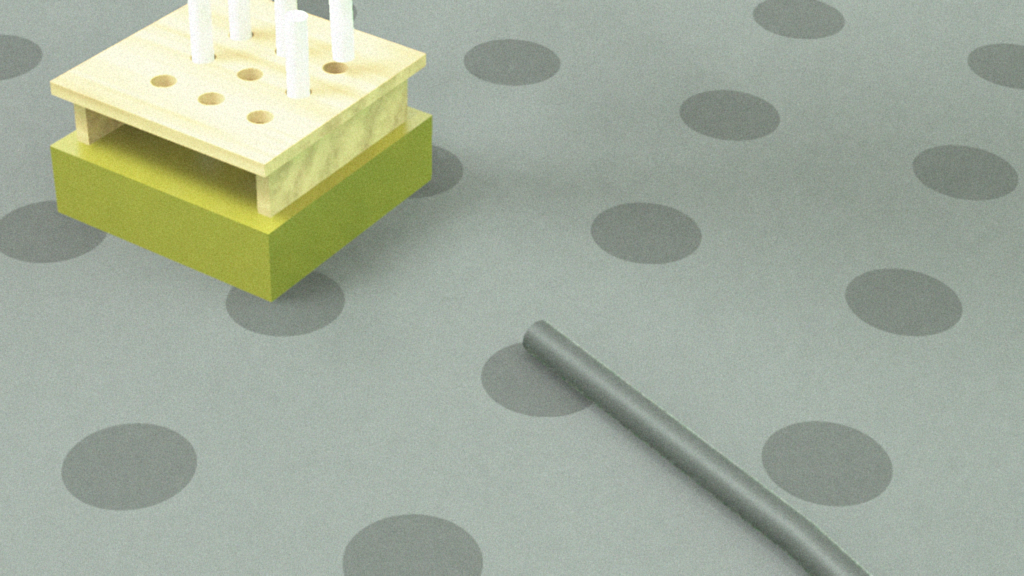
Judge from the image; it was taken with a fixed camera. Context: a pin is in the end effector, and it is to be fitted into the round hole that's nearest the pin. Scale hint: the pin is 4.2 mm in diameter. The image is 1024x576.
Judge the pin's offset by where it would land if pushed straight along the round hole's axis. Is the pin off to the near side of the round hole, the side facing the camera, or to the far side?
near
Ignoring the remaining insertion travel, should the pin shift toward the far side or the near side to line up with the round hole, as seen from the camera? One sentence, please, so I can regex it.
It should shift toward the far side.
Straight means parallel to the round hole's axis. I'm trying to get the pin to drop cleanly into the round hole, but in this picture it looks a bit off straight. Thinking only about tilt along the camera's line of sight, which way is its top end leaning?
Away from the camera
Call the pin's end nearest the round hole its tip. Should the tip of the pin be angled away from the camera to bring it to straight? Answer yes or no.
yes
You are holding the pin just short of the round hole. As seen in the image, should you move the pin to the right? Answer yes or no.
No
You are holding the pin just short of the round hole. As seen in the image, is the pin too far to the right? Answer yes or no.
Yes
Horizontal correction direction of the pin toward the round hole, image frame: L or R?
L
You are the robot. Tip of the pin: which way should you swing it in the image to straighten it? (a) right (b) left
b
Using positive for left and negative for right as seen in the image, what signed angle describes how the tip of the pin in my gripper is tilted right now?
-2°
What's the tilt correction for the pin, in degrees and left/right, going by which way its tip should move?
2° left
